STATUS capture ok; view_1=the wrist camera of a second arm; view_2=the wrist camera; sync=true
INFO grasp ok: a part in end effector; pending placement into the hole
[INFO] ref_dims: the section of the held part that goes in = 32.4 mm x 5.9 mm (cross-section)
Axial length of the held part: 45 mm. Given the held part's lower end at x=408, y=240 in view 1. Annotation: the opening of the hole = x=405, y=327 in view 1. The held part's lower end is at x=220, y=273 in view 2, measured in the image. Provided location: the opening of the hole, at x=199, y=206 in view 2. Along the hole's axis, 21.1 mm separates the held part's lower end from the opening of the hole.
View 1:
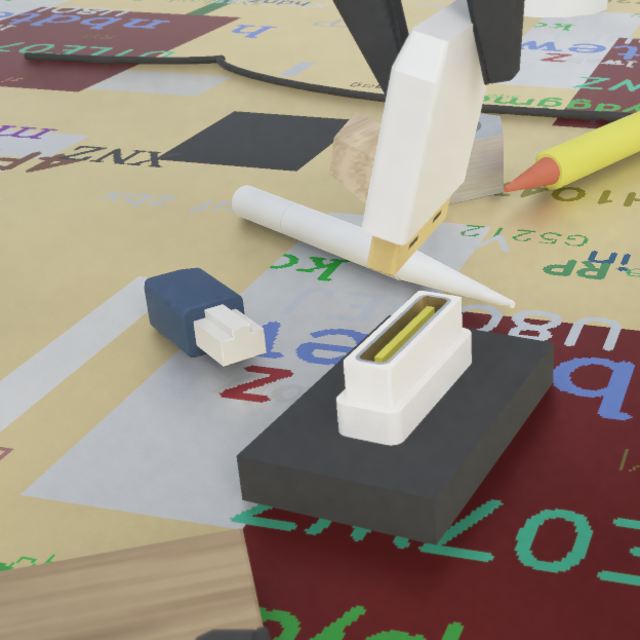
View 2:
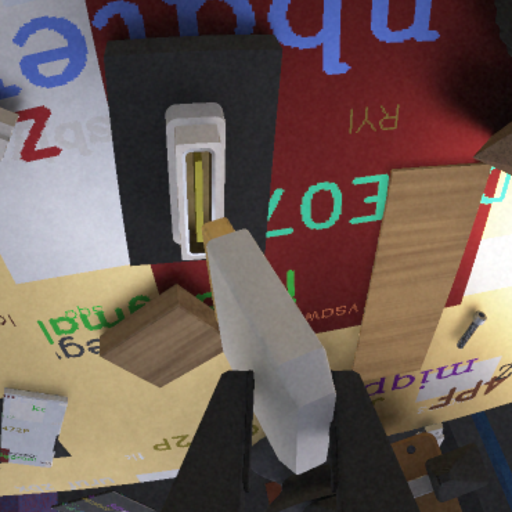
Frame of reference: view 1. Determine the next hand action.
Swing the part's rear end 13° left and 6° away from the camera, pivoting on its leading end. Turn it 5° clockwise, as seen from its rear end. Move the part 1.4 mm left and 3.8 mm away from the camera. Then guide it straight in.
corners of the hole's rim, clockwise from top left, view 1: x=356, y=358, x=424, y=295, x=449, y=299, x=384, y=363
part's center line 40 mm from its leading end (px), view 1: x=449, y=45
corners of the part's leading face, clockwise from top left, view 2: x=200, y=223, x=227, y=215, x=237, y=313, x=216, y=321
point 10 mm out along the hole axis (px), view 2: x=203, y=232
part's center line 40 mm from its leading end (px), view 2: x=301, y=416
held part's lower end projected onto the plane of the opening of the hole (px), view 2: x=211, y=214
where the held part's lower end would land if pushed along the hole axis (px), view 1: x=412, y=335
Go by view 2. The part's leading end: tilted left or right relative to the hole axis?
left
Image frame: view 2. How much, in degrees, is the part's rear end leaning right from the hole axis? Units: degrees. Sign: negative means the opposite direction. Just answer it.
+14
